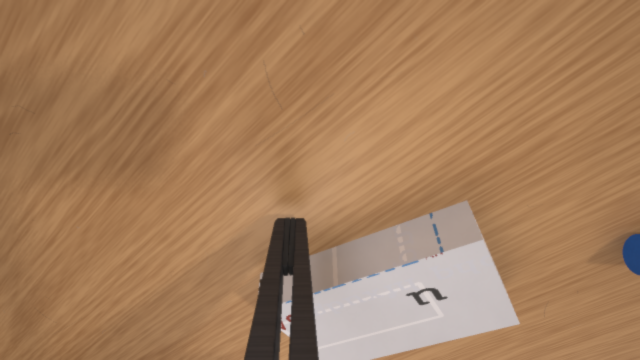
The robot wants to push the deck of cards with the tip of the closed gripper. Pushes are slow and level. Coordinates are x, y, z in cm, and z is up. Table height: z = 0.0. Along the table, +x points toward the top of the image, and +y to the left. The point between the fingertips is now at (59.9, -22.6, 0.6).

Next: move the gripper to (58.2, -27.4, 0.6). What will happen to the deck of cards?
It slides, and turns clockwise by about 20° (seen from above).
